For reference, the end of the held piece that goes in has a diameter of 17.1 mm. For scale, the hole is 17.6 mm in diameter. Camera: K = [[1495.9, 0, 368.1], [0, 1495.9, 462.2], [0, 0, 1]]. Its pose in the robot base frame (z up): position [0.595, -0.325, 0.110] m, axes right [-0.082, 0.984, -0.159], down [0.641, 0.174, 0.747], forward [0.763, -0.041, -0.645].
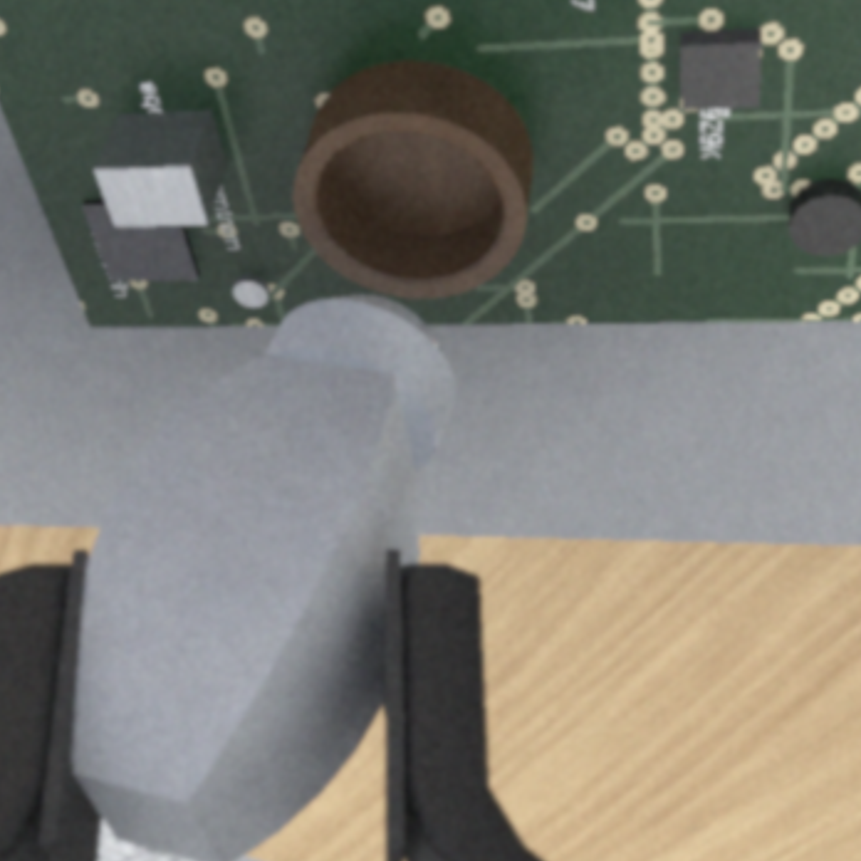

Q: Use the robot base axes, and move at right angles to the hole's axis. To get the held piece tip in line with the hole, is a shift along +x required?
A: no

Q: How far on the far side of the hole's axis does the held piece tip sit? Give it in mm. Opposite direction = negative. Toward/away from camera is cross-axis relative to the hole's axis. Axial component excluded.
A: +5.6

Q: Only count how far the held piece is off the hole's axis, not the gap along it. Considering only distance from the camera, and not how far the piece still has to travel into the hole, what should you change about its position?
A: Move it closer to the camera

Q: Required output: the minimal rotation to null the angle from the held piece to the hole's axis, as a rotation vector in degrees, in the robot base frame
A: [-10, -4, 0]

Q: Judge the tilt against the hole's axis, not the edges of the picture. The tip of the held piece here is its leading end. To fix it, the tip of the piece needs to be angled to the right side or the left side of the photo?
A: It needs to be angled to the left side.

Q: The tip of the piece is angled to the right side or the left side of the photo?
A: It is angled to the right side.

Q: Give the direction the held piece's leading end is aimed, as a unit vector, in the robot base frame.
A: [-0.07, 0.18, -0.98]

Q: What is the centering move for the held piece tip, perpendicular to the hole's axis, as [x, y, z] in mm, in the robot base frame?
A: [-5.6, 0.3, 0.0]

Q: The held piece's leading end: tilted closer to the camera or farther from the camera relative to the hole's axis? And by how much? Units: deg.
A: 5° closer

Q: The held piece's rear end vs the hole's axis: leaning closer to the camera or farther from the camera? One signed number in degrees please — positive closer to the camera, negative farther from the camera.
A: -5

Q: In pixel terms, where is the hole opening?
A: [408, 211]

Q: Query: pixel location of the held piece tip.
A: [381, 336]

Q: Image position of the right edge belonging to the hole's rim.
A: [500, 231]

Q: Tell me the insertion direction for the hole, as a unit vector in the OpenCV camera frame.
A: [0.16, -0.75, 0.65]

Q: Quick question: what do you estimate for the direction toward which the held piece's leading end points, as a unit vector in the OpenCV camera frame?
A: [0.34, -0.75, 0.57]

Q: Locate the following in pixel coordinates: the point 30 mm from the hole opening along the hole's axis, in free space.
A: [355, 450]

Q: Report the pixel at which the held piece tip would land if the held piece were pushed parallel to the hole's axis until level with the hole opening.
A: [399, 255]
